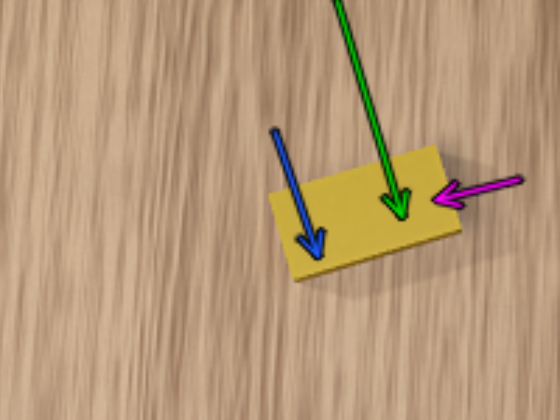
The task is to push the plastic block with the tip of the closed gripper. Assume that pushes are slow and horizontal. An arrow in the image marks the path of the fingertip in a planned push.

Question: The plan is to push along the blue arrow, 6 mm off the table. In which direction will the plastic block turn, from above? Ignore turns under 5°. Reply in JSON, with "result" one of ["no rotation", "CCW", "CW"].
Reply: {"result": "CCW"}
